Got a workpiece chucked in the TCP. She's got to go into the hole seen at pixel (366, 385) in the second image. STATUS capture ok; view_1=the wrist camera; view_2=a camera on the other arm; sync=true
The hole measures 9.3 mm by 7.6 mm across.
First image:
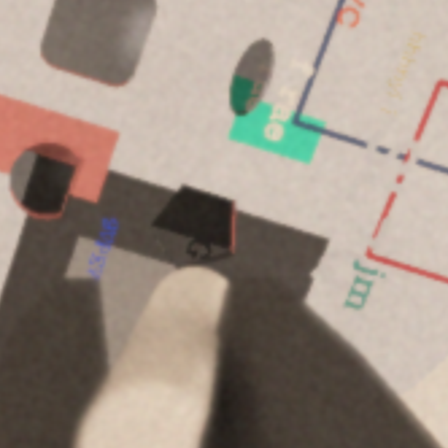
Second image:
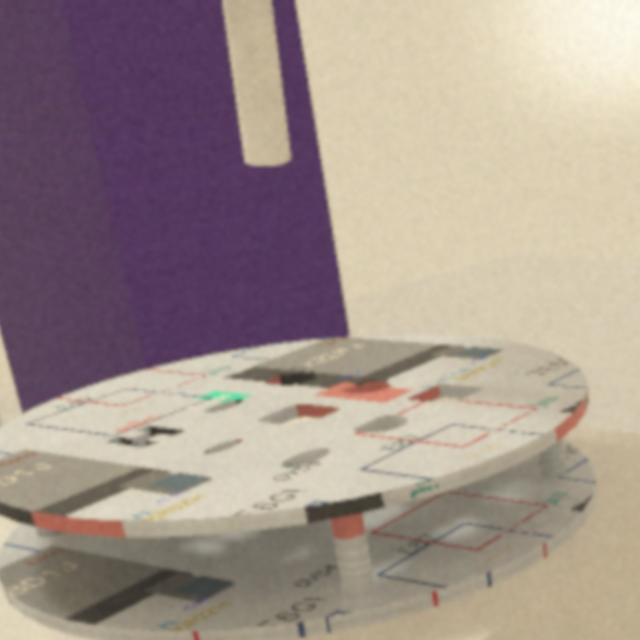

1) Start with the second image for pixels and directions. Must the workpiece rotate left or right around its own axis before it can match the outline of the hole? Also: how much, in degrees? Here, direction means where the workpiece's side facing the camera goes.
4 degrees left
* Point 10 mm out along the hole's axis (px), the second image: (358,334)
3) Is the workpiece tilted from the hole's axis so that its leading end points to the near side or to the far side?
Far side
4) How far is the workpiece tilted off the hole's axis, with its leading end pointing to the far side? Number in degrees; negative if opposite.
12
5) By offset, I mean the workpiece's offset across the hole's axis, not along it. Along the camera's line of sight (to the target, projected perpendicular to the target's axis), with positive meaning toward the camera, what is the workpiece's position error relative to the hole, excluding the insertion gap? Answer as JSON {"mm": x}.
{"mm": -9.0}
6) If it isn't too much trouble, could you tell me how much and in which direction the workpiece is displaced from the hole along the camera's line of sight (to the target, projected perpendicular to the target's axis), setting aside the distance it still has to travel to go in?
9.0 mm away from the camera
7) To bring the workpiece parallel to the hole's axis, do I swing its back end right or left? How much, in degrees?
3 degrees left
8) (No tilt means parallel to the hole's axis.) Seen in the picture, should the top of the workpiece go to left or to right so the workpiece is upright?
left
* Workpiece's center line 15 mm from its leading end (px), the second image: (256,73)
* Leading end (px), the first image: (193,310)
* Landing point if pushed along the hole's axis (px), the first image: (162,208)
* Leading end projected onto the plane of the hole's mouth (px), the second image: (307,382)
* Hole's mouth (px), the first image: (47,182)
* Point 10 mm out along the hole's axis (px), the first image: (47,200)
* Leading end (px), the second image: (267,158)
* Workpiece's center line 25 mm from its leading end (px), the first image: (181,350)
